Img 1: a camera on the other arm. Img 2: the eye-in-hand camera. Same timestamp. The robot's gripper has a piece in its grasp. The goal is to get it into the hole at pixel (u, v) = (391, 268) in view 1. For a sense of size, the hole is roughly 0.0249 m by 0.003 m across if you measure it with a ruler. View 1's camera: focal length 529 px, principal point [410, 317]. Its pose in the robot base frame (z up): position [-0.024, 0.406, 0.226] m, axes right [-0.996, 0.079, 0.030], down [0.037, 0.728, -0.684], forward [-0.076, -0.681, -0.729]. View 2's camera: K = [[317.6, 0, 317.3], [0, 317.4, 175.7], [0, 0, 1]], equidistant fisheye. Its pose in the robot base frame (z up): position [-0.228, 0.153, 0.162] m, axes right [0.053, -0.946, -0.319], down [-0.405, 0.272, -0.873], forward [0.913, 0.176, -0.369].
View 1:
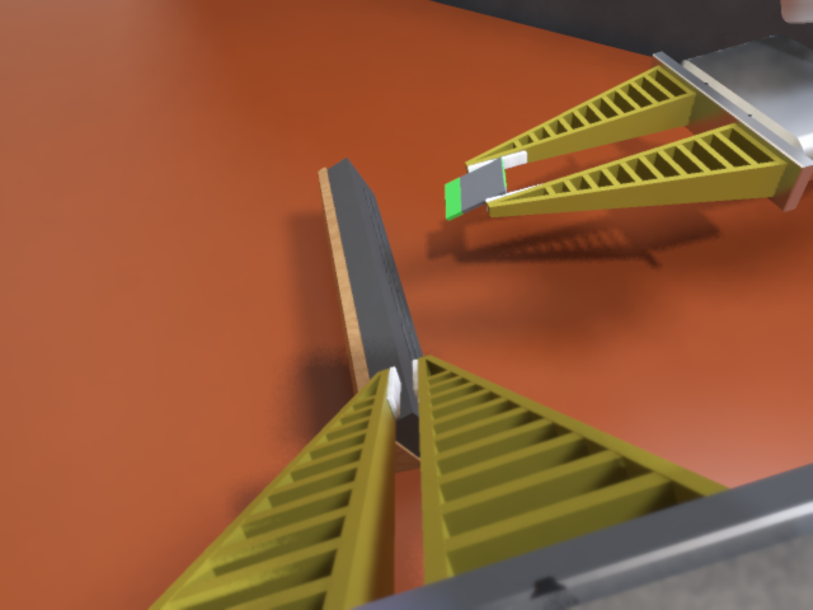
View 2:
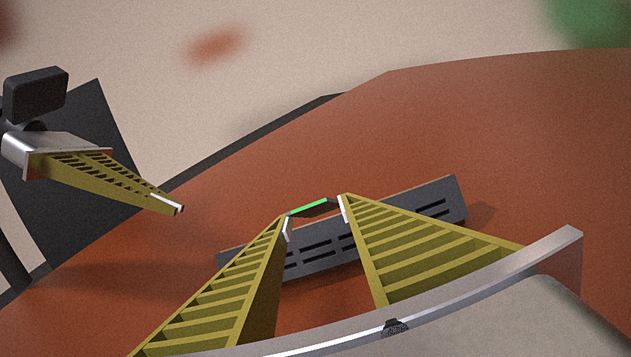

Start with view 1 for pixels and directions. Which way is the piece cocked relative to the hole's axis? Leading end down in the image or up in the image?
Up
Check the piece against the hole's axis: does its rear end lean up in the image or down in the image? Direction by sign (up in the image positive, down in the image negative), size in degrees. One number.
-4.6
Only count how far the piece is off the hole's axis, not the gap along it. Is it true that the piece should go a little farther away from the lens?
Yes
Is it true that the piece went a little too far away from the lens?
No
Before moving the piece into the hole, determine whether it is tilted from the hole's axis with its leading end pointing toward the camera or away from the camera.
Away
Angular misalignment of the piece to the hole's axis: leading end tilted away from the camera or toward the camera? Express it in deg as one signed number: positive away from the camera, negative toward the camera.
16.9
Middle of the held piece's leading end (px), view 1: [446, 202]
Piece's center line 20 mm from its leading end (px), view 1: [481, 185]
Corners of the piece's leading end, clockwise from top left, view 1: [444, 184], [447, 187], [447, 221], [445, 218]
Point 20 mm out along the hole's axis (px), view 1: [421, 251]
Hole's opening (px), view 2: [358, 244]
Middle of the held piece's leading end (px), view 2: [328, 210]
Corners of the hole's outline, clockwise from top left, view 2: [342, 248], [374, 237], [375, 241], [343, 251]
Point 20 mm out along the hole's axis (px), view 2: [359, 247]
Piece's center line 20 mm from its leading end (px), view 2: [315, 208]
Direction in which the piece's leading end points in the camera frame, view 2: [0.39, 0.14, 0.91]
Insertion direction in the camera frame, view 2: [0.09, 0.12, 0.99]
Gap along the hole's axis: 46.9 mm
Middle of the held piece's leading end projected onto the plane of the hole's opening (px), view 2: [332, 211]
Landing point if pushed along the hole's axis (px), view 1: [367, 248]
